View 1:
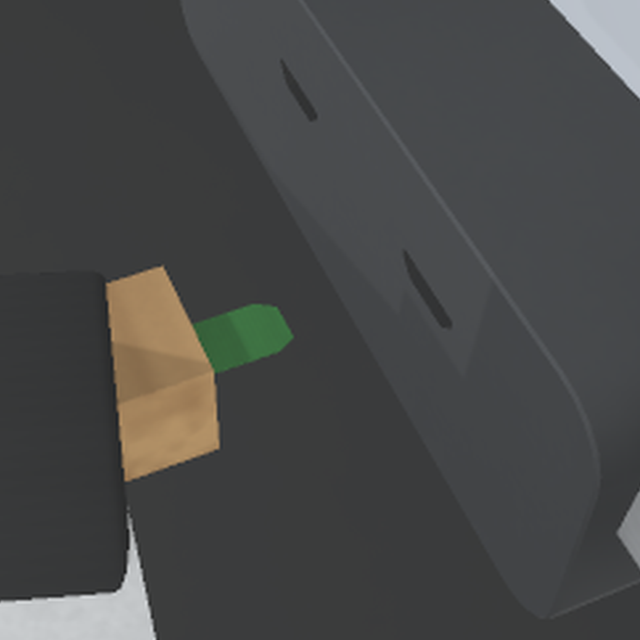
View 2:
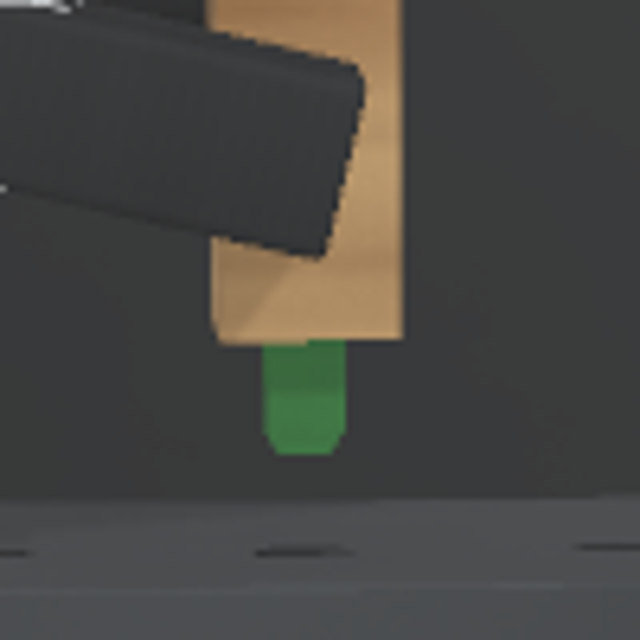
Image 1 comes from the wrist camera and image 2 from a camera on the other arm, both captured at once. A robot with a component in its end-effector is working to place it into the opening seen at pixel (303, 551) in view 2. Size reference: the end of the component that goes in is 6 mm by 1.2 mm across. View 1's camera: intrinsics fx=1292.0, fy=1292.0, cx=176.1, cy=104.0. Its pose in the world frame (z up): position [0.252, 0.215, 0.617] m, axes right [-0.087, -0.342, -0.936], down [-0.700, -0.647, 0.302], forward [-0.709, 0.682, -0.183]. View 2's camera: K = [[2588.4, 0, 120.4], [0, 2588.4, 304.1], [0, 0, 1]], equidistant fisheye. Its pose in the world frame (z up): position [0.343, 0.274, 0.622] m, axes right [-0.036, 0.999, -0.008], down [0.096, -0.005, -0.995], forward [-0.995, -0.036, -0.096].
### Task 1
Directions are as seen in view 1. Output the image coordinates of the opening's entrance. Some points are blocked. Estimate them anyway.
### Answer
(298, 94)
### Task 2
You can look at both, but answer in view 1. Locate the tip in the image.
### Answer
(285, 324)
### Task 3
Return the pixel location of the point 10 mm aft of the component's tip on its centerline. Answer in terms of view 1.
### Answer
(184, 358)
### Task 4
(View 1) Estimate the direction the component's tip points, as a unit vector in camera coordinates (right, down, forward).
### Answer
[0.94, -0.27, 0.22]
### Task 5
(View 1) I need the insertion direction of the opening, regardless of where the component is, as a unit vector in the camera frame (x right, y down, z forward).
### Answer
[0.94, -0.27, 0.22]
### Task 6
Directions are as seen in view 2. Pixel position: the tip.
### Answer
(304, 453)
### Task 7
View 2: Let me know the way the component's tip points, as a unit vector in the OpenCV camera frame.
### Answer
[0.02, 0.99, 0.14]
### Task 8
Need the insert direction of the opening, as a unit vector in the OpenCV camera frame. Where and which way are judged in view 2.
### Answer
[0.02, 0.99, 0.14]
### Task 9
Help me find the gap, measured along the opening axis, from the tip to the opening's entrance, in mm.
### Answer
0.1
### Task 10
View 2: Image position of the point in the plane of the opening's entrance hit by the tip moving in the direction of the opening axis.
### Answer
(304, 455)
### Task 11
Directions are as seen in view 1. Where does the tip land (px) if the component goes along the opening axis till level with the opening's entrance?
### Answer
(286, 324)
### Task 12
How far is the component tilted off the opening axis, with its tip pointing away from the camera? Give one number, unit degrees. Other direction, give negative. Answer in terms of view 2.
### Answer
0
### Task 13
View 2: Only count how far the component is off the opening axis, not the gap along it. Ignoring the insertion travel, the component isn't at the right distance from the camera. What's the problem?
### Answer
It's too far from the camera.
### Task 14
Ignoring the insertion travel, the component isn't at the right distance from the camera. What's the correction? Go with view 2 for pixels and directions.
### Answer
Bring it closer to the camera.
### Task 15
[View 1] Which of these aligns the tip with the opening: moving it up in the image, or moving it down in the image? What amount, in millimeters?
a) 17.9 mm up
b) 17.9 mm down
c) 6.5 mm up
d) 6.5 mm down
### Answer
a
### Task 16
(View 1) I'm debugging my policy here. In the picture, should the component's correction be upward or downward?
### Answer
Upward
